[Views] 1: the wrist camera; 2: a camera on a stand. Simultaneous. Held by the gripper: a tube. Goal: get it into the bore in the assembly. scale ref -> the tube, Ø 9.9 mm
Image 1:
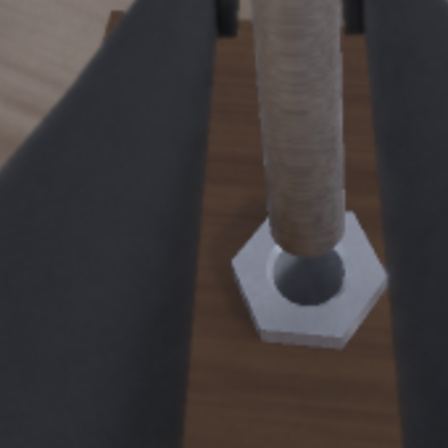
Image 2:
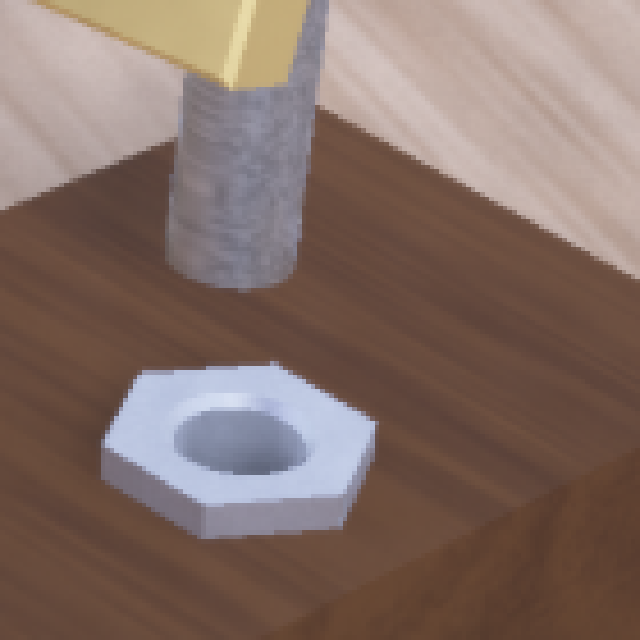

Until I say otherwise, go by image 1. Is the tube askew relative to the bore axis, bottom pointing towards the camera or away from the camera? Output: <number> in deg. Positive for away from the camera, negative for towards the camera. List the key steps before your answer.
If it were straight, the tube would be seen about 33° from end-on
It's seen about 36° from end-on
Its top leans 36 - 33 = 3° away from the camera, so its bottom points towards the camera
=> -3

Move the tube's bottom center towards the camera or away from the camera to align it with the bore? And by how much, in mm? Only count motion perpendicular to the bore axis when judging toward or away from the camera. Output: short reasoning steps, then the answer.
Image 1: bottom at [307, 224], bore at [308, 268]
Image 2: bottom at [229, 258], bore at [240, 433]
Let g be the gap along the axis, d the offset away from image 1's camera, and s the offset to the right in image 1
s ≈ 0.1 mm
In image 1 it looks 5.4 mm out along the axis: 0.51 g + 0.86 d = 5.4
In image 2 it looks 12.9 mm out along the axis: 0.85 g + 0.44 d - 0.29 s = 12.9
Solving: g = 17.3 mm, d = -4.0 mm
=> 4.0 mm away

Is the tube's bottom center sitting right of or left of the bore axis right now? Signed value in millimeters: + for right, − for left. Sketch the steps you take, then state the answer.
Bottom at [307, 224], bore at [308, 268]
Gap along the axis ≈ 17.2 mm
Pushed straight in, it lands at [310, 295]
Its miss has a component of 0.4 px right
Scale that way ≈ 7.18 px/mm
Offset = 0.4 / 7.18 = 0.1 mm
=> +0.1
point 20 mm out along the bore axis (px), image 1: [305, 185]
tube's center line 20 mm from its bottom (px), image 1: [301, 120]
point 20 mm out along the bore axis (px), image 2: [263, 207]
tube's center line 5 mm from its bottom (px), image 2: [236, 198]
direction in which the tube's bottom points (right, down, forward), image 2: [-0.13, 0.84, 0.52]
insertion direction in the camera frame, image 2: [-0.11, 0.81, 0.58]
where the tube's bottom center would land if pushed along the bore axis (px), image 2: [210, 453]
